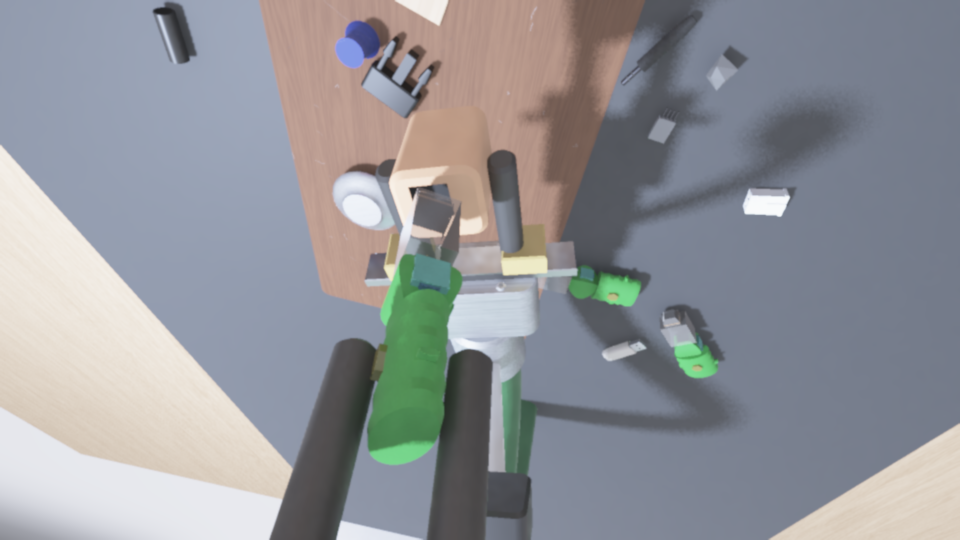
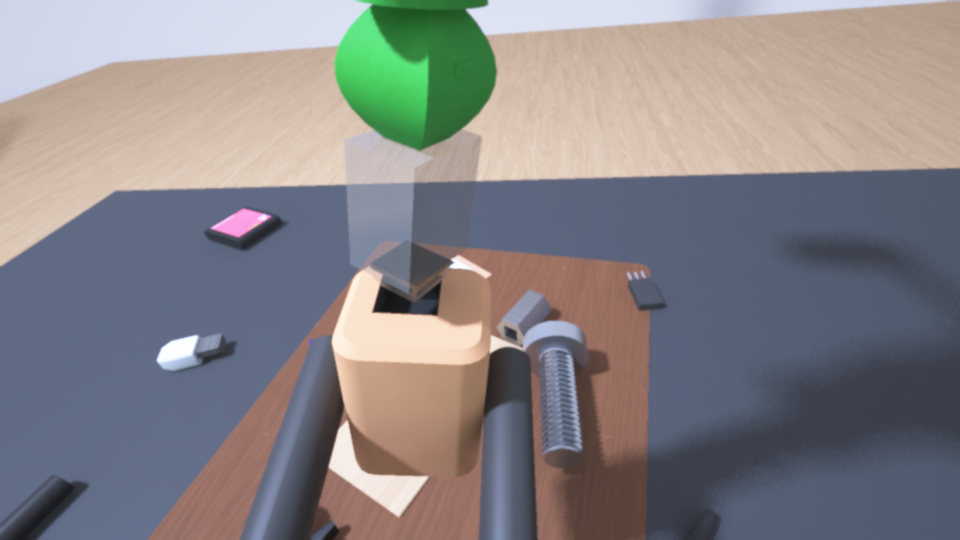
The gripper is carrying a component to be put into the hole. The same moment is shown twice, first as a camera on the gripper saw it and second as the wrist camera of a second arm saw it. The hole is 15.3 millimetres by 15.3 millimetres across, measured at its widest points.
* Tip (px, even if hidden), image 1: (432, 204)
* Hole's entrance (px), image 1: (431, 201)
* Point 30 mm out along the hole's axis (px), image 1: (420, 254)
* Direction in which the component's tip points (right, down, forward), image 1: [-0.02, -0.69, 0.73]
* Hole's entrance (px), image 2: (409, 293)
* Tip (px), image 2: (410, 284)
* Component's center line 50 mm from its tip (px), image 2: (420, 67)
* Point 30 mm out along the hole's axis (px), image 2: (404, 182)
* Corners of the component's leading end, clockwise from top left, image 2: (382, 286), (407, 268), (438, 283), (414, 302)
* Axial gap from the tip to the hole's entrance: 2 mm
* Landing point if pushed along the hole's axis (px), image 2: (410, 292)
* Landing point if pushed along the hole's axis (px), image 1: (432, 200)
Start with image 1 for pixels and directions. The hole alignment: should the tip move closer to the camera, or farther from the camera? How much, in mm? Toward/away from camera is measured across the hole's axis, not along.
0 mm
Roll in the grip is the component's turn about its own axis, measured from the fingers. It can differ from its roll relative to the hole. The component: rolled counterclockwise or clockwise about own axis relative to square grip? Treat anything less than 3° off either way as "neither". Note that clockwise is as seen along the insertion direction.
Clockwise
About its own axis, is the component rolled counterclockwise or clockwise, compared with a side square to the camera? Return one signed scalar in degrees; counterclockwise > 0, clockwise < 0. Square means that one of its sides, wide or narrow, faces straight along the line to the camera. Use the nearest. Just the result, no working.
-12.0
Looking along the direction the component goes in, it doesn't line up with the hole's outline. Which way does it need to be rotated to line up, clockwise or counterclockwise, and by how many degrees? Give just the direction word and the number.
counterclockwise 30.6
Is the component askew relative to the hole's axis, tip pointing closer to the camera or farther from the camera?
Farther
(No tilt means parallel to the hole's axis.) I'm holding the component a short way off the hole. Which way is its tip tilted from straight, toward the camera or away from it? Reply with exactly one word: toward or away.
away
